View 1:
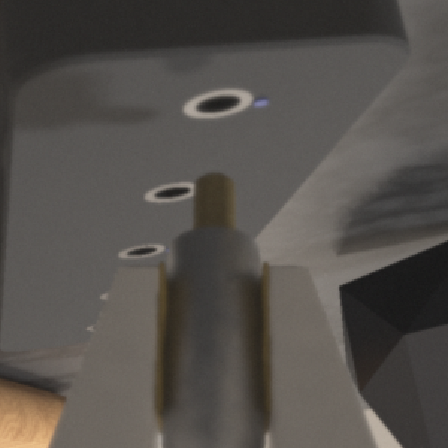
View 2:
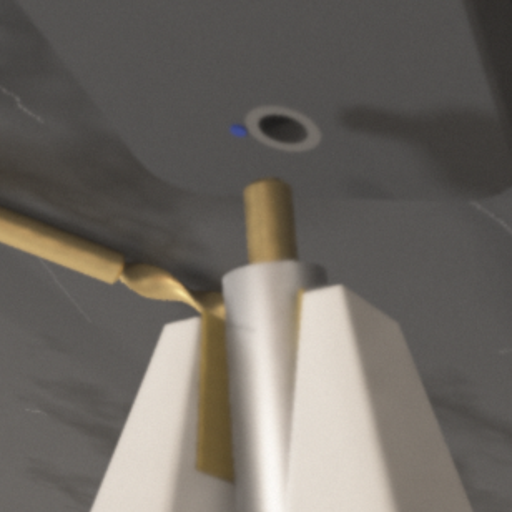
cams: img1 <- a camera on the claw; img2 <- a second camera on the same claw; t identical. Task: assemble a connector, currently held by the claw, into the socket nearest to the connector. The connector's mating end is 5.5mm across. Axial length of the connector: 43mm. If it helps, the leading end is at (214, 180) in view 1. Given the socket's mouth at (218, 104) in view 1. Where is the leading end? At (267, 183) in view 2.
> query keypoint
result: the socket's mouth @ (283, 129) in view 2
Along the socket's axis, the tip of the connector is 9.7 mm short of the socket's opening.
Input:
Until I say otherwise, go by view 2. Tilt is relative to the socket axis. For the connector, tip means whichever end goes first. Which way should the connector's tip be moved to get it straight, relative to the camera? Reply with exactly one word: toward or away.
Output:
away
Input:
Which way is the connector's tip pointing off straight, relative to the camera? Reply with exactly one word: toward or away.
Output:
toward
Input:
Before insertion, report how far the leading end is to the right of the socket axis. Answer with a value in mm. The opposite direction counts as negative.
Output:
0
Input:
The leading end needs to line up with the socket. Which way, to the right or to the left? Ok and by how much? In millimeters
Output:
0 mm
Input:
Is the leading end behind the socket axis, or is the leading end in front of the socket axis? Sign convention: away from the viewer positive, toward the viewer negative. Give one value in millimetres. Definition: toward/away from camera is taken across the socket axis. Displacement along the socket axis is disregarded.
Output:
-3
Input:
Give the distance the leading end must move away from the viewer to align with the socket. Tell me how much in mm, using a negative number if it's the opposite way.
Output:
3
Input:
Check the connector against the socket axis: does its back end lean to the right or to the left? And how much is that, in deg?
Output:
Right, 19°
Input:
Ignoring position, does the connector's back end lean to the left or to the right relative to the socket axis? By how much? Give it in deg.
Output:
Right, 19°
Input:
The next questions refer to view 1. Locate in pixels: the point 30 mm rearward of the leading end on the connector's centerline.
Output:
(213, 395)
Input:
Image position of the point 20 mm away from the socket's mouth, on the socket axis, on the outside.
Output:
(245, 248)
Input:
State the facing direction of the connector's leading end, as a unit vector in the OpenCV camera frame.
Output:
[0.00, -0.78, 0.63]
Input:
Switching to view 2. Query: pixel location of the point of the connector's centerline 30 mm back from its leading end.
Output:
(289, 452)
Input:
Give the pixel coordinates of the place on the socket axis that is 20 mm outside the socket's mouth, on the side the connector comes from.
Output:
(241, 274)
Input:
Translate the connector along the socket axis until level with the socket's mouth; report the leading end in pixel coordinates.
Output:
(287, 114)
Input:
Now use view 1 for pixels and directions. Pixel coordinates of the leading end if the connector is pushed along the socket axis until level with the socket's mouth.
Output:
(202, 113)
